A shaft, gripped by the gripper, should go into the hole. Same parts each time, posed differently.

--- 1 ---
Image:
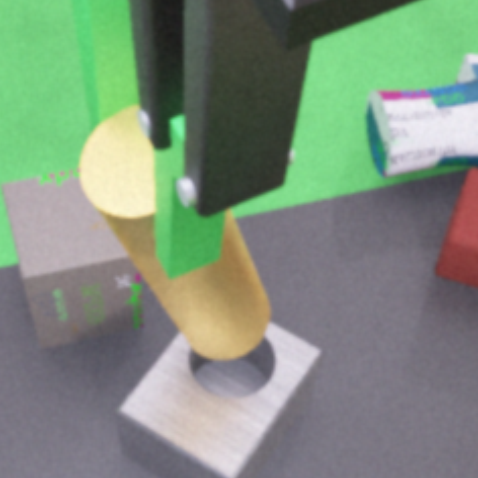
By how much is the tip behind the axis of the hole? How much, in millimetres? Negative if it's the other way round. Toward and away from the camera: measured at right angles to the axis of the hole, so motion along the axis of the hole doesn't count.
5
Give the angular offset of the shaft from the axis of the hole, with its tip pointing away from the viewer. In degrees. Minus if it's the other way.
10
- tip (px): (225, 317)
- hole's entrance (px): (232, 359)
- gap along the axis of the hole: 15 mm

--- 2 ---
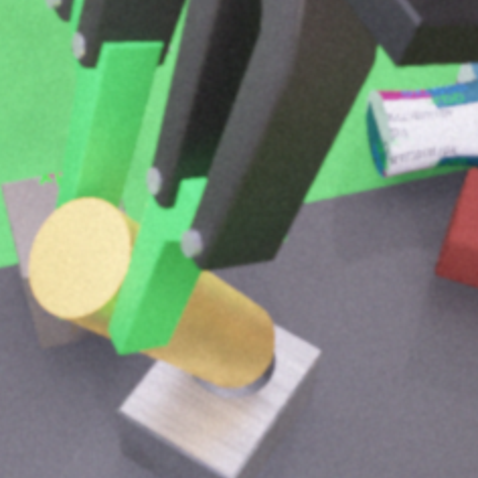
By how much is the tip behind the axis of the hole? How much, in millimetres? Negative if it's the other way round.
0
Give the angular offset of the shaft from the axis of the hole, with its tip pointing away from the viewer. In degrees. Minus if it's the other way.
20
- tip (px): (234, 344)
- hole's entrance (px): (232, 359)
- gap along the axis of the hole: 9 mm

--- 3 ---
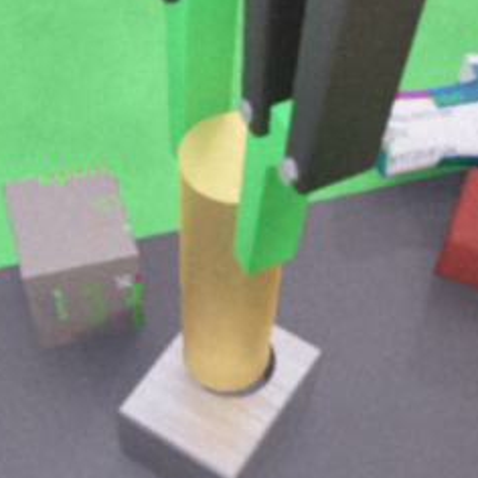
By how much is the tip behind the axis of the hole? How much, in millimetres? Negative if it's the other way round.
1
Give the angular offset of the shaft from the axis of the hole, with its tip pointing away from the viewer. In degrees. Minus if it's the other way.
-1
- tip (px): (225, 353)
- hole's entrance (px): (232, 359)
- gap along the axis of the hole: 1 mm

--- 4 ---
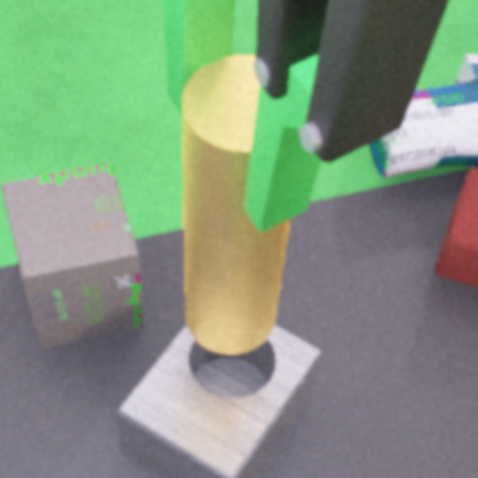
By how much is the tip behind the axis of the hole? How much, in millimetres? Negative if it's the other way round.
6
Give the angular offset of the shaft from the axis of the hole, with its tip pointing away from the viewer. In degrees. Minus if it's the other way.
1
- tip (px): (230, 314)
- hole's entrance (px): (232, 359)
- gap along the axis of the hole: 15 mm

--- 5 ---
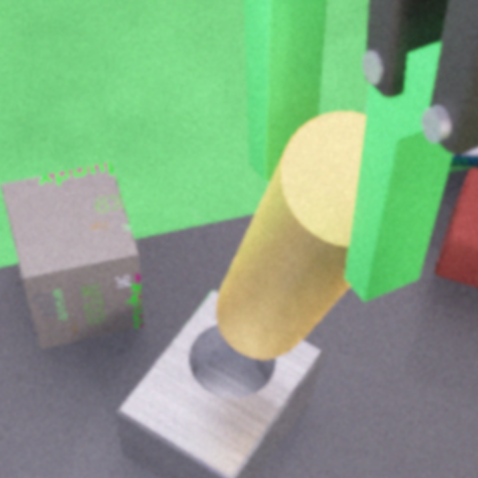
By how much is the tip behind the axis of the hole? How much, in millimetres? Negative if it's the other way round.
-2
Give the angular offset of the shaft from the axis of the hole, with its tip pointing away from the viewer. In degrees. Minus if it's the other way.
15
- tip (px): (262, 312)
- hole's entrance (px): (232, 359)
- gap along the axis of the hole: 30 mm

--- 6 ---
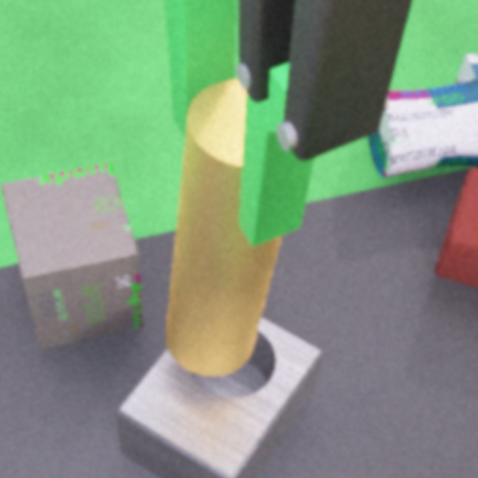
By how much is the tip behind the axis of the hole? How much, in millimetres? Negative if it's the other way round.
1
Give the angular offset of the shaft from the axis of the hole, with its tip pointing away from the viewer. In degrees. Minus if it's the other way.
-4
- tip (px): (209, 338)
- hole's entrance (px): (232, 359)
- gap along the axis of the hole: 9 mm

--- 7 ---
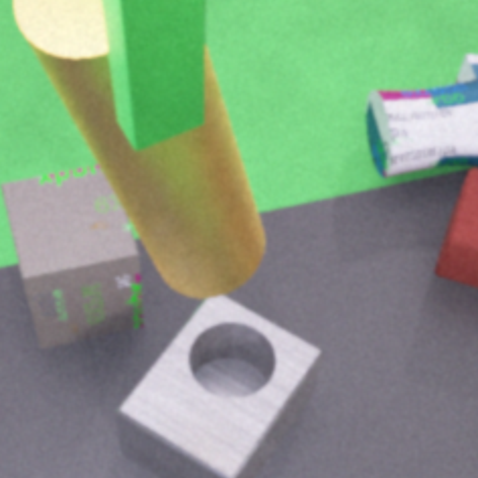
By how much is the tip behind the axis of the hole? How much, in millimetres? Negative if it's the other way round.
-8
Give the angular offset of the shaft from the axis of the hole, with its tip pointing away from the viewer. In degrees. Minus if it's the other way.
9
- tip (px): (209, 247)
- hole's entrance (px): (232, 359)
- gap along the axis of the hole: 65 mm

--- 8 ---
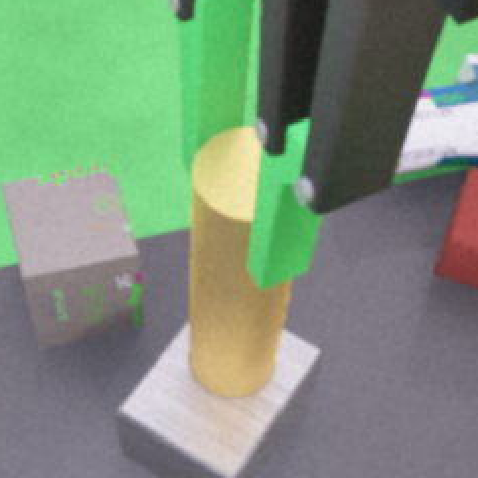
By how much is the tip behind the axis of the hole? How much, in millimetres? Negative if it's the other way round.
0
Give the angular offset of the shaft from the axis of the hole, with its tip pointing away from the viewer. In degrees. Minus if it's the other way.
0
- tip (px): (232, 359)
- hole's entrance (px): (232, 359)
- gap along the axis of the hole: 0 mm
